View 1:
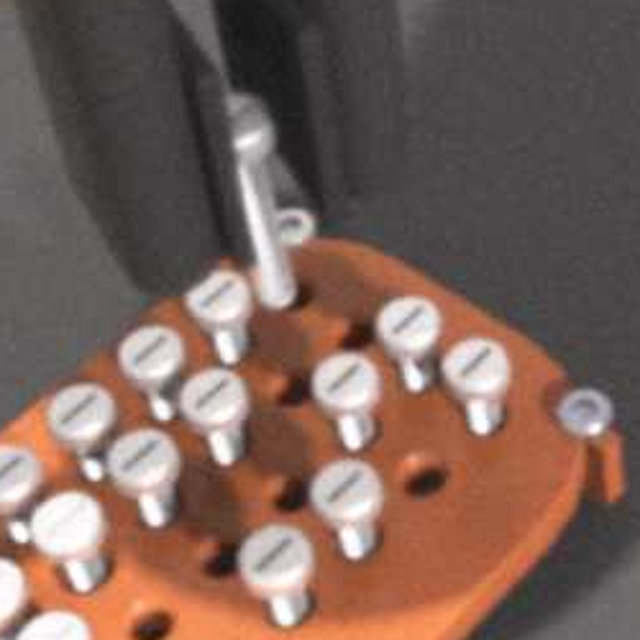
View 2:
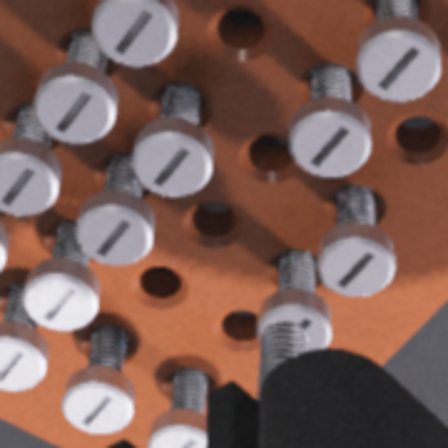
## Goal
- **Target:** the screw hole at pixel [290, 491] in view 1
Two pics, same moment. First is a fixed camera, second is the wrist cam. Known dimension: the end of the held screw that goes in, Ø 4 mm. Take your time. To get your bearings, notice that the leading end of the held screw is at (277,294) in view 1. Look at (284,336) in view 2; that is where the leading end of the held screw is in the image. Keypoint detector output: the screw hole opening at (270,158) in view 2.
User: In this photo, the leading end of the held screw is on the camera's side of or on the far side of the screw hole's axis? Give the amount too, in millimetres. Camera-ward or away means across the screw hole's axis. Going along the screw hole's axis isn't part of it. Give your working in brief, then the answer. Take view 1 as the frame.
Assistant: View 1: tip at (277,294), screw hole at (290,491)
View 2: tip at (284,336), screw hole at (270,158)
Let g be the gap along the axis, d the offset away from view 1's camera, and s the offset to the right in view 1
s ≈ 3.9 mm
In view 1 it looks 20.4 mm out along the axis: 0.61 g + 0.8 d - 0.01 s = 20.4
In view 2 it looks 14.9 mm out along the axis: 0.6 g - 0.72 d - 0.36 s = 14.9
Solving: g = 30.2 mm, d = 2.5 mm
So: Far side, 2.5 mm
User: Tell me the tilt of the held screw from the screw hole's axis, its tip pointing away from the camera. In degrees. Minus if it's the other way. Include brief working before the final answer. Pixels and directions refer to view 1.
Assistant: Tip at (277,294)
20 mm back along its center line: (244,163)
If it were straight, that would be at (244,163)
The difference has a component of 0.0 px towards the camera
At about 6.86 px/mm, that's 0.0 / 6.86 = 0.0 mm
Its back end leans asin(0.0 / 20) = 0° that way
So: 0
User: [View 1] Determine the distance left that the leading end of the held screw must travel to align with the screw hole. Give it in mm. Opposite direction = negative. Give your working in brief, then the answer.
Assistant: Tip at (277,294), screw hole at (290,491)
Gap along the axis ≈ 30.4 mm
Pushed straight in, it lands at (319,464)
Its miss has a component of 34.4 px right
Scale that way ≈ 8.77 px/mm
Offset = 34.4 / 8.77 = 3.9 mm
So: 3.9
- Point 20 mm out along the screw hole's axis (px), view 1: (261,382)
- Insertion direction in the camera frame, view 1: [0.04, 0.74, 0.67]
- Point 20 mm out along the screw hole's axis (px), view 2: (260,288)
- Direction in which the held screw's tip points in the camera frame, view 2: [0.05, -0.55, 0.83]
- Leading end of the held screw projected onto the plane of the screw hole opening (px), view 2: (295,128)
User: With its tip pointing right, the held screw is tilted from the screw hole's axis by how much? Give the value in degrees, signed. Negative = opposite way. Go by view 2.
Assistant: 0
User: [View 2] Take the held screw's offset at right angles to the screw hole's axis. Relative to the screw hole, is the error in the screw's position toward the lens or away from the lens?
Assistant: Toward the lens
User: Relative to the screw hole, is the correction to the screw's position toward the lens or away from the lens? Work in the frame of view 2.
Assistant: Away from the lens
